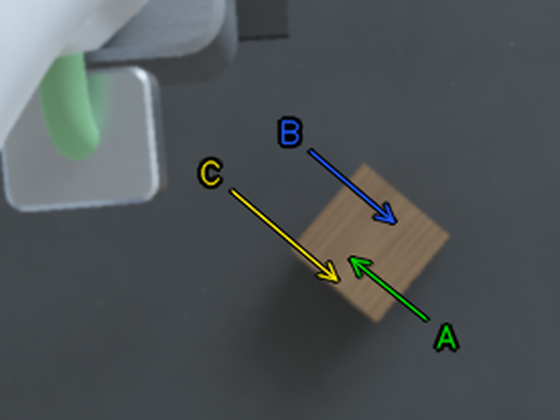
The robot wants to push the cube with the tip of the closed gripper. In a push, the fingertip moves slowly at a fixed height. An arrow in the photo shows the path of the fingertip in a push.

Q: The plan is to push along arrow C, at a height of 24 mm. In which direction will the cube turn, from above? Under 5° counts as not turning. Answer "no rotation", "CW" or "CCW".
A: CCW
